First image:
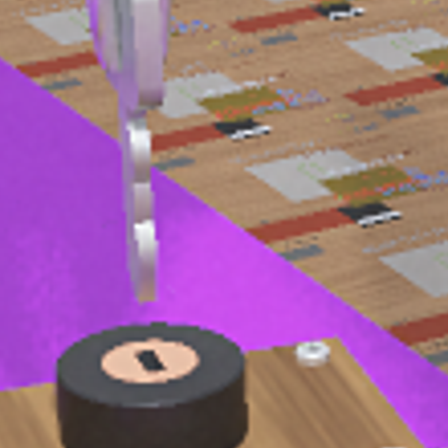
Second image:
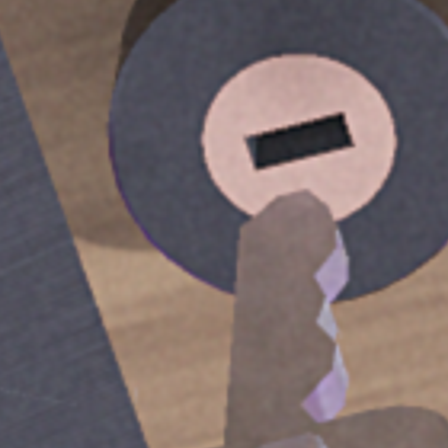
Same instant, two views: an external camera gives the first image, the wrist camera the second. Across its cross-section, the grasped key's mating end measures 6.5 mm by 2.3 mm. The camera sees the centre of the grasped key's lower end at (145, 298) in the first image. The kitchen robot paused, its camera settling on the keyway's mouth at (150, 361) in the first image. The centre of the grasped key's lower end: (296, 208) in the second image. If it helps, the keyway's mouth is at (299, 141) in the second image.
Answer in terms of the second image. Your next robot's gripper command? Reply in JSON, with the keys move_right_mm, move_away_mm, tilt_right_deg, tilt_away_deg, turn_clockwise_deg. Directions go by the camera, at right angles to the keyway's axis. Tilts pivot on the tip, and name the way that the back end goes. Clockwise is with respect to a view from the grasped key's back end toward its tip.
{"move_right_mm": 0.0, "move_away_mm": -0.1, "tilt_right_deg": 0, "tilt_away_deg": 0, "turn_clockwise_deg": 0}
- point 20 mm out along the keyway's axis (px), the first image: (141, 220)
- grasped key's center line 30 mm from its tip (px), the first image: (131, 80)
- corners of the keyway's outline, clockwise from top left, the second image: (243, 136), (343, 110), (355, 146), (254, 171)
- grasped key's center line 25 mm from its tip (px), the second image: (288, 425)
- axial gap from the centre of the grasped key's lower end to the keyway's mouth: 9 mm
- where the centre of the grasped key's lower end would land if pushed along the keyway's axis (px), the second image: (299, 142)
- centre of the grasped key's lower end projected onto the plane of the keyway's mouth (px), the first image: (149, 361)
